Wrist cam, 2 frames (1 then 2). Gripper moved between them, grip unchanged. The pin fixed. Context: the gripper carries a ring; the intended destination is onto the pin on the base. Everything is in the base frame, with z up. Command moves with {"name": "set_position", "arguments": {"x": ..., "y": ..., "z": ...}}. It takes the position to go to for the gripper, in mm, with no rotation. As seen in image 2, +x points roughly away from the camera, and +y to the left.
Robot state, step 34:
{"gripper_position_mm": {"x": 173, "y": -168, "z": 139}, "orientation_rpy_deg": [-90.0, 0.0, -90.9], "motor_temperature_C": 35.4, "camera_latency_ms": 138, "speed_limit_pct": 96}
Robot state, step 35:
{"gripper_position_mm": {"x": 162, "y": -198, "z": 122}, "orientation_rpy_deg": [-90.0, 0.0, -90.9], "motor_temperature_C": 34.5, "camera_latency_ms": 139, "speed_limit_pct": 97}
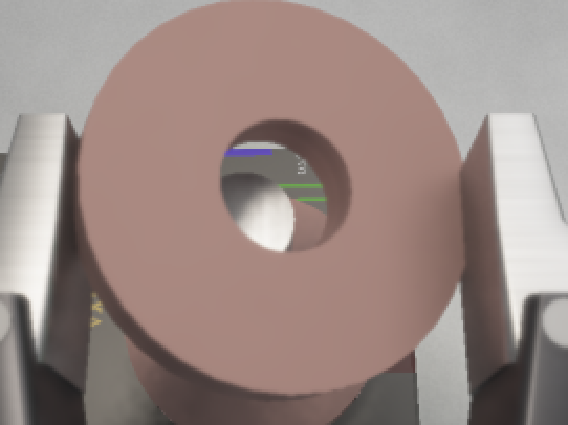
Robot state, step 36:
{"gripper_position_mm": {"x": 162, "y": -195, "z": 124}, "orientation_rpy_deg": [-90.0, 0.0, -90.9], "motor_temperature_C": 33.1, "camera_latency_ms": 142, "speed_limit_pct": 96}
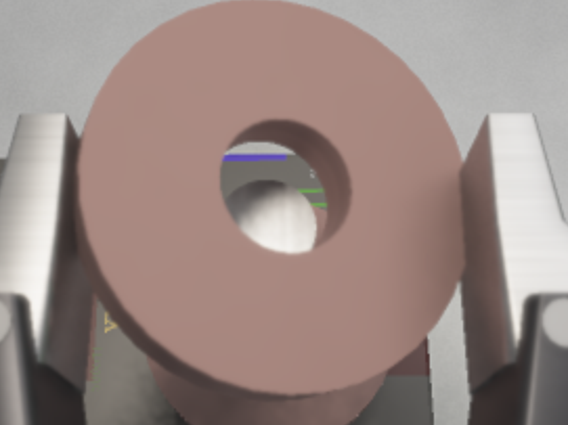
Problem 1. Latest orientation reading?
[-90.0, 0.0, -90.9]
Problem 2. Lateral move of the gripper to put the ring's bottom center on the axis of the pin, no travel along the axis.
{"name": "set_position", "arguments": {"x": 163, "y": -195, "z": 124}}
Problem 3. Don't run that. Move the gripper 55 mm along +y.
{"name": "set_position", "arguments": {"x": 162, "y": -140, "z": 124}}
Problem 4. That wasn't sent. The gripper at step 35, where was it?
{"x": 162, "y": -198, "z": 122}
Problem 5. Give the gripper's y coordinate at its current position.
-195 mm
